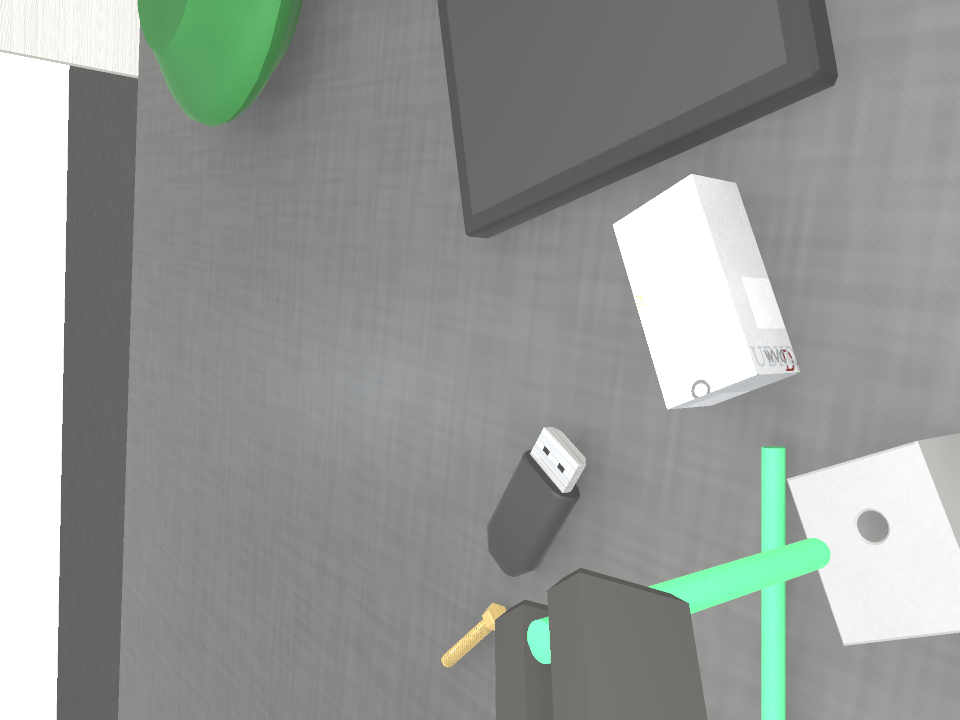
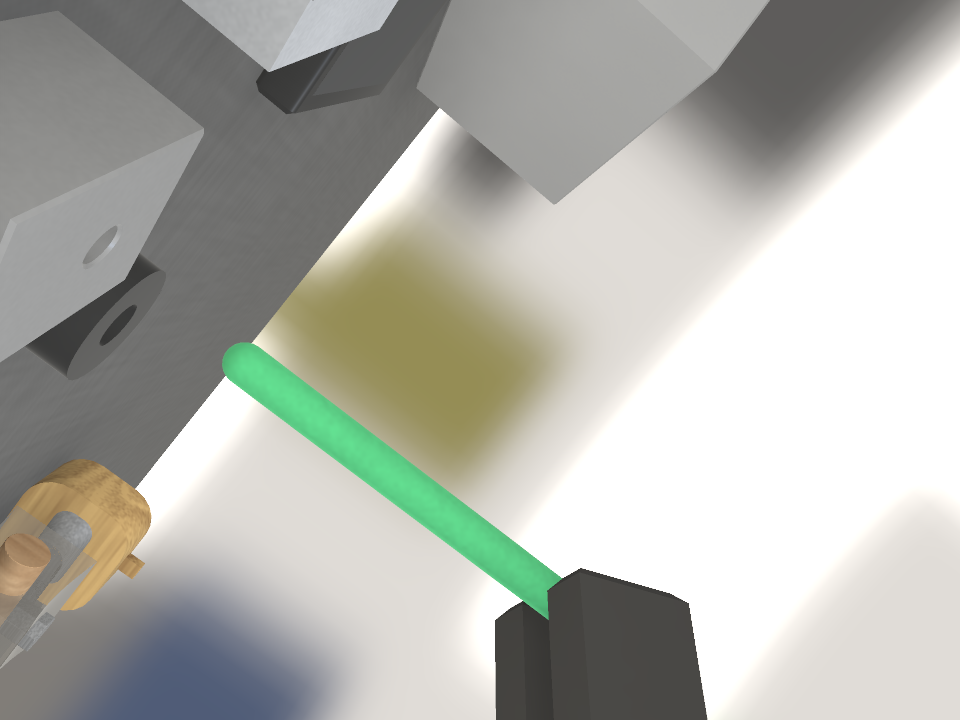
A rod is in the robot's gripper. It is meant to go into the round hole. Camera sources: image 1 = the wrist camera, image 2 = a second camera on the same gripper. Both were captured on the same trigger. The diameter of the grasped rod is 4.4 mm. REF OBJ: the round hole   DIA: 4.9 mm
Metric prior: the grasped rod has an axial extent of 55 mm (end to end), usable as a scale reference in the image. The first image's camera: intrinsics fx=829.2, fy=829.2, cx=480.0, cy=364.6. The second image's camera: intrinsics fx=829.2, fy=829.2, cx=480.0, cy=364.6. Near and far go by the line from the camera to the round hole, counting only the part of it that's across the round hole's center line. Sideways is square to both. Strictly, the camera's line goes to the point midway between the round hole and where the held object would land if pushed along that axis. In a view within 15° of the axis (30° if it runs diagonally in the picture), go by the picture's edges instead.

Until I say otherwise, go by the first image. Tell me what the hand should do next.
Move the rod 1.2 mm toward the top of the picture. Then slide it straight in.
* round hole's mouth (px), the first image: [871, 526]
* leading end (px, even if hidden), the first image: [821, 551]
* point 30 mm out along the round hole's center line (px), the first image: [763, 559]
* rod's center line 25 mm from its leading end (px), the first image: [717, 585]
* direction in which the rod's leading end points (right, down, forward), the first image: [0.78, -0.03, 0.63]
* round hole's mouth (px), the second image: [102, 246]
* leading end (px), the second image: [227, 350]
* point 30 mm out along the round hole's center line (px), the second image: [346, 433]
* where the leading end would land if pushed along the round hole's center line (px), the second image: [95, 250]
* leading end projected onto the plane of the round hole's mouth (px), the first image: [873, 534]
